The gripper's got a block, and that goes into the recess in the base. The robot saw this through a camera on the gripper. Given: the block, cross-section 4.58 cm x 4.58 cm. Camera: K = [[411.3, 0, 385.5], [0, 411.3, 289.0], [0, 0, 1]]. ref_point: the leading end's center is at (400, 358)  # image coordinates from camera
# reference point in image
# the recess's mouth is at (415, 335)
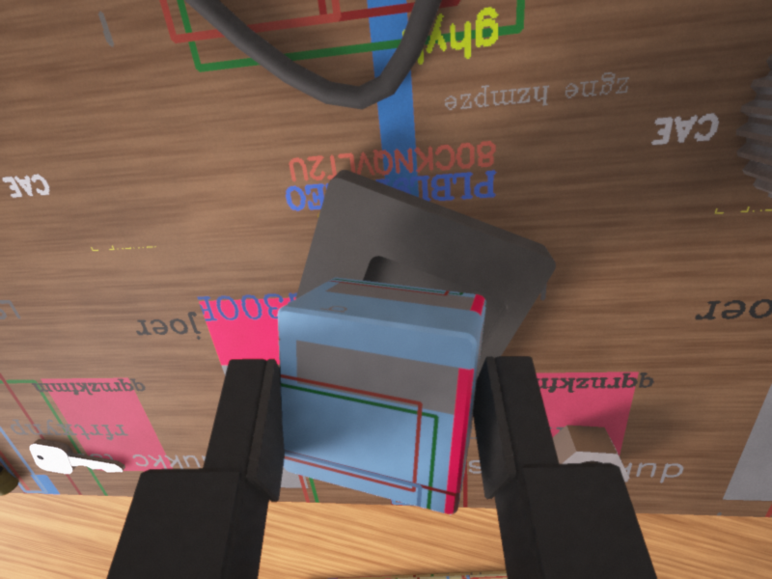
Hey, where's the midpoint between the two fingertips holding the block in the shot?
(381, 377)

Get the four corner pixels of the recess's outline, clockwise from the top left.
(372, 253), (510, 303), (451, 404), (332, 363)

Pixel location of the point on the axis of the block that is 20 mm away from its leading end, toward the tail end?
(380, 390)

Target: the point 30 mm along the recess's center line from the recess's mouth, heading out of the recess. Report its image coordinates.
(411, 396)

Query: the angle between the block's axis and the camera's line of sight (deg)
28.7

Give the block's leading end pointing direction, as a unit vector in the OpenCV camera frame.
[0.29, -0.26, 0.92]

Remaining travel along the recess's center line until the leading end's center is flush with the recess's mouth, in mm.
19 mm

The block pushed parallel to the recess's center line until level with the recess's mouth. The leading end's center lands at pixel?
(404, 323)

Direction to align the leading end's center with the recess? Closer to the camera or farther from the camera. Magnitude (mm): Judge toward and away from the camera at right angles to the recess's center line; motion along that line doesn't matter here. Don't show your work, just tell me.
4 mm farther

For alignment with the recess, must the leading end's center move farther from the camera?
yes

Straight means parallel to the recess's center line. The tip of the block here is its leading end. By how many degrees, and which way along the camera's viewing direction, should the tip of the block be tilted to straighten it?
11.7° toward the camera

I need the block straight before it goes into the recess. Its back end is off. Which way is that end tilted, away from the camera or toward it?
Toward the camera.

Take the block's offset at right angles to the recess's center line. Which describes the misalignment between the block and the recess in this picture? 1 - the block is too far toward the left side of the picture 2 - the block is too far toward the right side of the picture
1

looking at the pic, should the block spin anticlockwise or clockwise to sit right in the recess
clockwise

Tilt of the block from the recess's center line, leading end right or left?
right

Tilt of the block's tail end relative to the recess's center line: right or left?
left

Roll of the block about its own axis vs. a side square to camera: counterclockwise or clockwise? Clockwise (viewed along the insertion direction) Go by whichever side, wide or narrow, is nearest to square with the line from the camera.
counterclockwise
